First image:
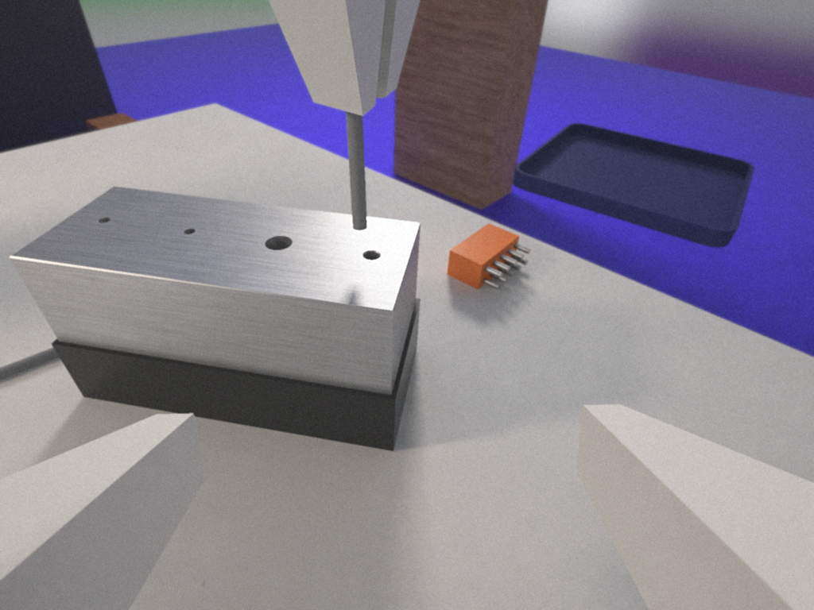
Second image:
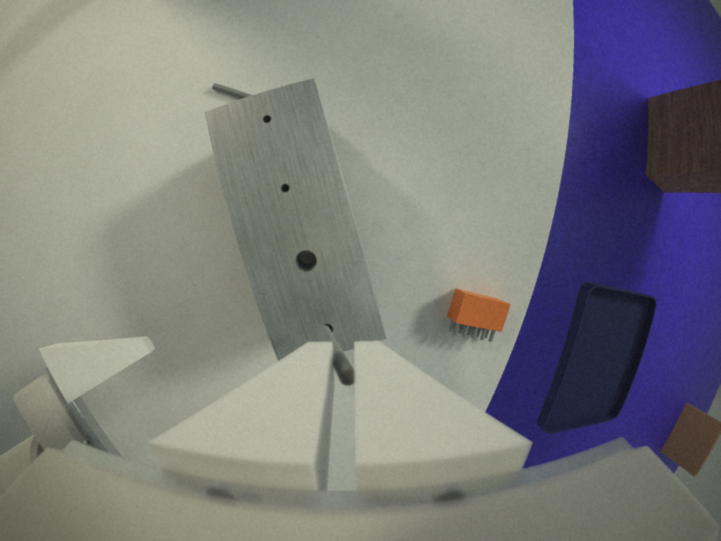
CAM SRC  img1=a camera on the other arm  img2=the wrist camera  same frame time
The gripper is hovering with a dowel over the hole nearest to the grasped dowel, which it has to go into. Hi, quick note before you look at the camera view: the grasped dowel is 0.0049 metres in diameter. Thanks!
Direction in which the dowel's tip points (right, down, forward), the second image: [-0.22, -0.07, 0.97]
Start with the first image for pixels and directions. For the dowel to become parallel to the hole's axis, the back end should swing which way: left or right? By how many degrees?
1° right
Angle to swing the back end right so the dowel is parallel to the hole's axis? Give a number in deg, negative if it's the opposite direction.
+1
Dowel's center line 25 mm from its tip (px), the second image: (332, 347)
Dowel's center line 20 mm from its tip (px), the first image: (357, 167)
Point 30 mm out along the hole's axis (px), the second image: (329, 356)
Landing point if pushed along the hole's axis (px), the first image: (360, 254)
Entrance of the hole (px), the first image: (371, 254)
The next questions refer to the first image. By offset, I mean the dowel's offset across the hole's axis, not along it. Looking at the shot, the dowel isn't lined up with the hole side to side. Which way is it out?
Left
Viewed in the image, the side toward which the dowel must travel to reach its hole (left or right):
Right
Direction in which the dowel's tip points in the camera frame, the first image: [-0.01, 0.85, 0.53]
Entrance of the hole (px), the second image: (327, 330)
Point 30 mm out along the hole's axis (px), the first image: (370, 173)
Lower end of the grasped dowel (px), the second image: (324, 330)
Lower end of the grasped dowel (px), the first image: (359, 227)
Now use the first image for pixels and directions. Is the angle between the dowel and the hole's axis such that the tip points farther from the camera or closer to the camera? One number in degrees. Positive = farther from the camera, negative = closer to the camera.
-8
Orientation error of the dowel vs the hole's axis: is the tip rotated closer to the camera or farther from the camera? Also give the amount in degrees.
8° closer
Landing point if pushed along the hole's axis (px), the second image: (323, 323)
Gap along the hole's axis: 10.7 mm
